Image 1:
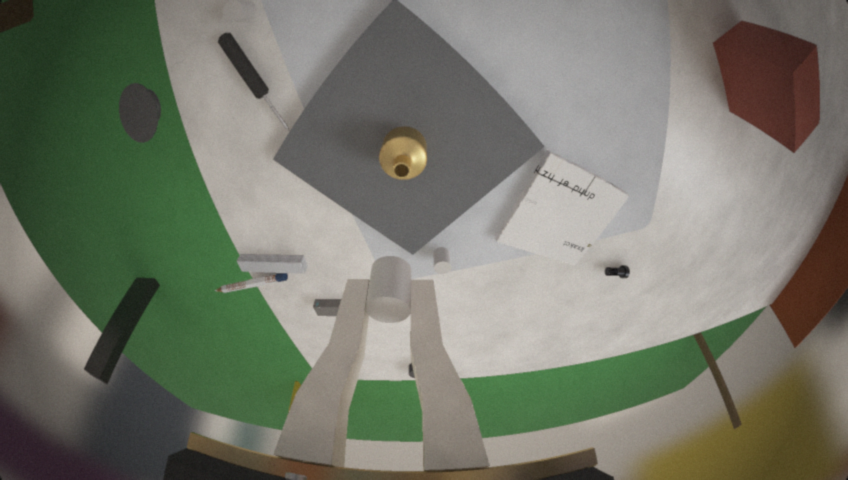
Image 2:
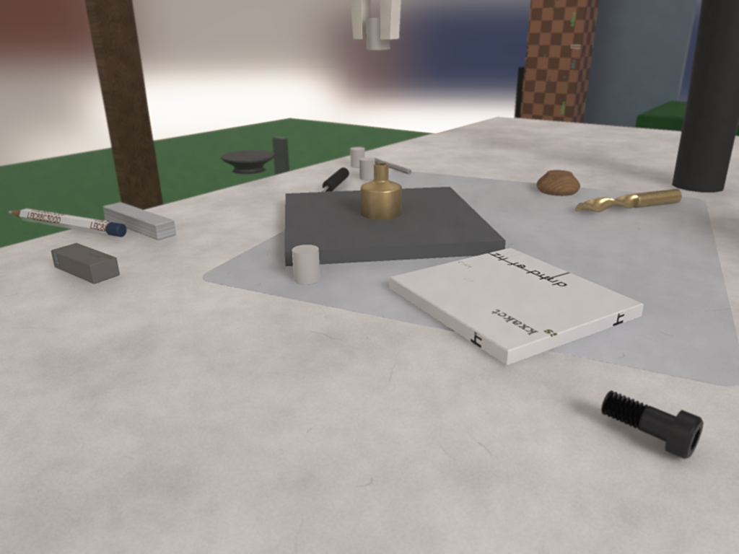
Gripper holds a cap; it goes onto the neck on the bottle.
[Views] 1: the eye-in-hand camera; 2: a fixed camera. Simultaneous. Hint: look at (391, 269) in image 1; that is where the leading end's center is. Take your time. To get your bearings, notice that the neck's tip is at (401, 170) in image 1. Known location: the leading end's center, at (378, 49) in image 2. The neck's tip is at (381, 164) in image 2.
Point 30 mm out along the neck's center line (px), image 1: (398, 197)
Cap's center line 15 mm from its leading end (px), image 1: (388, 300)
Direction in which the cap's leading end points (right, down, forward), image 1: [-0.02, -0.66, 0.75]
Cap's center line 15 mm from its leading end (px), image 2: (378, 25)
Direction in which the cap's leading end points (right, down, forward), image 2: [0.02, 0.91, 0.41]
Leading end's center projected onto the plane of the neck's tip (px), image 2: (378, 164)
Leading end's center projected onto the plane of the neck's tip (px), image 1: (401, 175)
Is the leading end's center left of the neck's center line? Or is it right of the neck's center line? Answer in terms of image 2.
Left
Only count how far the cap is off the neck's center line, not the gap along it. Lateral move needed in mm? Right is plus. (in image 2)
1.8 mm
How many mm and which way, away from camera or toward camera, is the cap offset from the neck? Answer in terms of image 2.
2.2 mm toward the camera.
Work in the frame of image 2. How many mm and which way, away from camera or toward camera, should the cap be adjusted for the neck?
2.2 mm away from the camera.
